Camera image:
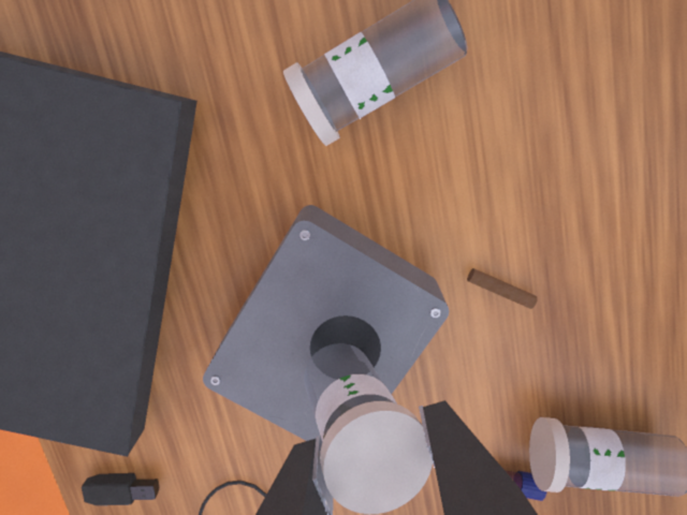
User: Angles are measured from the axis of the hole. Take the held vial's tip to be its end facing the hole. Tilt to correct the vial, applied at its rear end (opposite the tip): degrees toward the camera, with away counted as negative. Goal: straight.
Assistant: -6°
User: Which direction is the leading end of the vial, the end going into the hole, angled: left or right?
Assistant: left
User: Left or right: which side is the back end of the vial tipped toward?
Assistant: Right
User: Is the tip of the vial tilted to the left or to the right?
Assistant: The tip is tilted to the left.
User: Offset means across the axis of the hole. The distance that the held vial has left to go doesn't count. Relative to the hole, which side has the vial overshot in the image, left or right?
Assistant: Left
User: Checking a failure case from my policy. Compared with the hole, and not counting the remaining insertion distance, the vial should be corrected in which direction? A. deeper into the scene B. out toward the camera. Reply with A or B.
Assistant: B
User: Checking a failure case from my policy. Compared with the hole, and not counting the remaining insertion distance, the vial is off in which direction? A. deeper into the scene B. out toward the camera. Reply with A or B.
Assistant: A
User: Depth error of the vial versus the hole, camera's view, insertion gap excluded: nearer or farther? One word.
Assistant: farther
